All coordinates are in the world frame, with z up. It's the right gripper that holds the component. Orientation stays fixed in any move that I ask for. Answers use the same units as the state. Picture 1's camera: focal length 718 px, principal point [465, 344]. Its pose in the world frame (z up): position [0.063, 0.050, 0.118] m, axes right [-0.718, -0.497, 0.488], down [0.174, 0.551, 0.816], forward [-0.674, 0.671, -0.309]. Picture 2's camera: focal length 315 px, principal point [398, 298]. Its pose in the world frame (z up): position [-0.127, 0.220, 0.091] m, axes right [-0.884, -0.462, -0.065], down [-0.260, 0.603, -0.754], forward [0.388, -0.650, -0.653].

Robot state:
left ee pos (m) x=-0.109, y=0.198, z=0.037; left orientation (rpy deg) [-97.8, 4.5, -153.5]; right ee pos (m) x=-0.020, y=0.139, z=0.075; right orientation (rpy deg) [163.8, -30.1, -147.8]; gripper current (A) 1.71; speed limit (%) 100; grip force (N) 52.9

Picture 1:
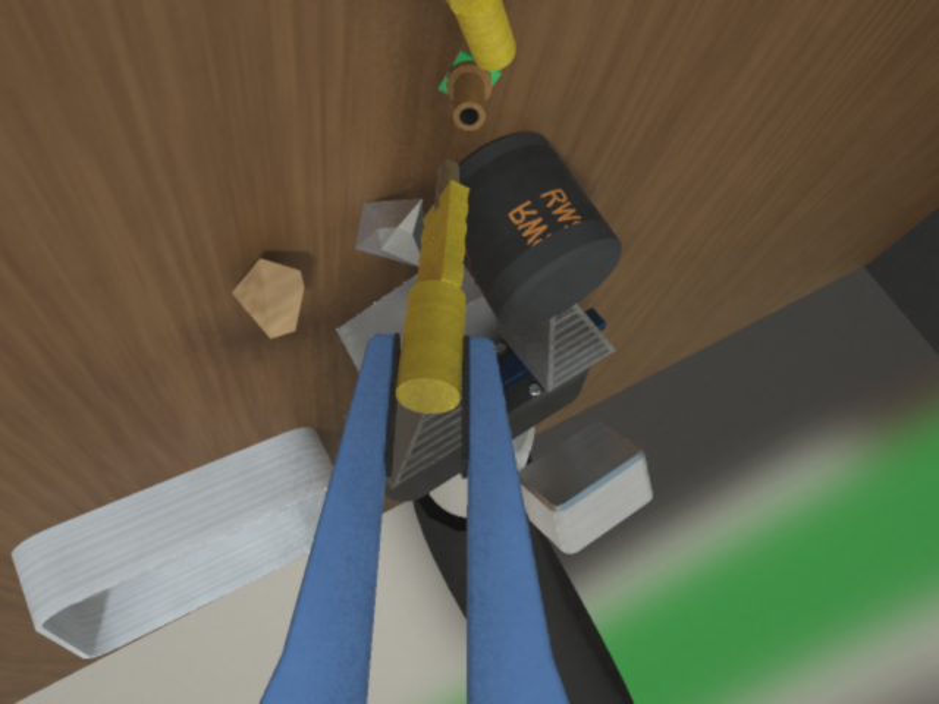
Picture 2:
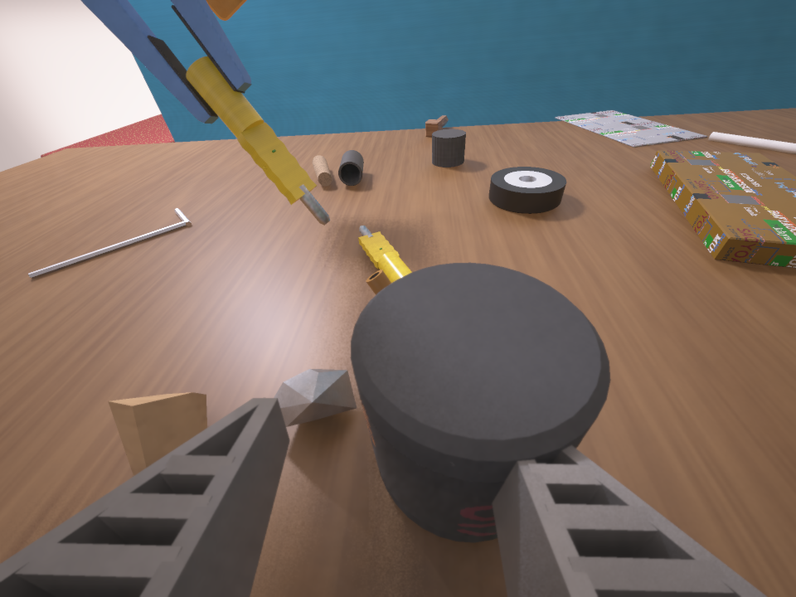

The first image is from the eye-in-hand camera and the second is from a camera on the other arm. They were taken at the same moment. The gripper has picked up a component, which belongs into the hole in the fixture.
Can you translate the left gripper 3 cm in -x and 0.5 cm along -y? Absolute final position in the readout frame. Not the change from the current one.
x=-0.139, y=0.193, z=0.037
